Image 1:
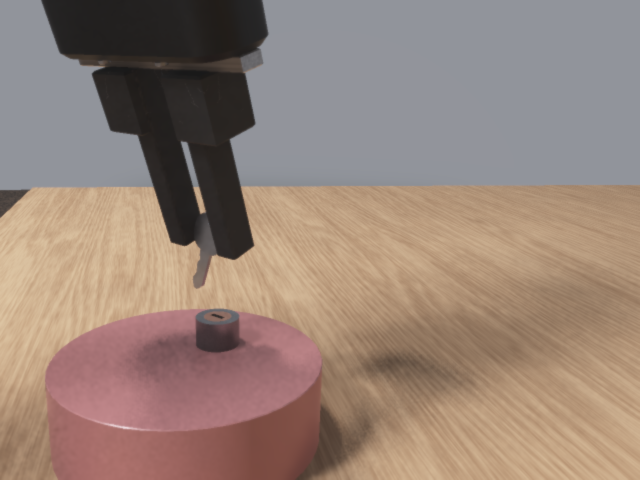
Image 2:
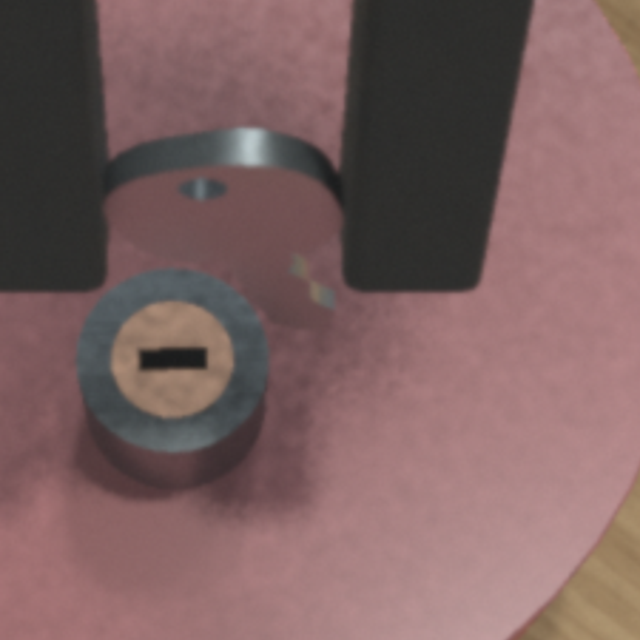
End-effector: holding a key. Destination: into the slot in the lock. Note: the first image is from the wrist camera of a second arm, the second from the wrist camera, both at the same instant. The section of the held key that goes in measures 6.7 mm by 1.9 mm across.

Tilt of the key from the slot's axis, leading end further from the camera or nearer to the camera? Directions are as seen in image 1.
Further
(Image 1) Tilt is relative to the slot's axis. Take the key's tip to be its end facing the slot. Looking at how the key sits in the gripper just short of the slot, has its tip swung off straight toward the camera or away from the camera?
Its tip has swung 12° away from the camera.
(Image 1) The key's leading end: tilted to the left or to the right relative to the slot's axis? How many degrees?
13° left
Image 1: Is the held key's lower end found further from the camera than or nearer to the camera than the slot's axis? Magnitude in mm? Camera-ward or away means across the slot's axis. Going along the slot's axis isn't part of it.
10.3 mm further
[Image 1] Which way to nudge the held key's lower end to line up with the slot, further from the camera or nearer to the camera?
Nearer
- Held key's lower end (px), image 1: [196, 287]
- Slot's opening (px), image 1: [217, 316]
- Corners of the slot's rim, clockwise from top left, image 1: [210, 315], [213, 313], [225, 317], [221, 319]
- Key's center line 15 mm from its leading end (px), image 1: [203, 260]
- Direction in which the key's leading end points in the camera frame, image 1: [-0.30, 0.87, 0.39]
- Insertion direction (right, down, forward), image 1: [-0.04, 0.97, 0.25]
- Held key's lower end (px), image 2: [313, 320]
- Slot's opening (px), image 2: [172, 359]
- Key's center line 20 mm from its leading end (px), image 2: [256, 243]
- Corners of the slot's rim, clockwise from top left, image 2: [137, 348], [207, 346], [207, 369], [137, 371]
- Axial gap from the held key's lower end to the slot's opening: 10.9 mm
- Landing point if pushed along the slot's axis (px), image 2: [307, 359]
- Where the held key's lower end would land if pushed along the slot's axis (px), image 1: [196, 308]
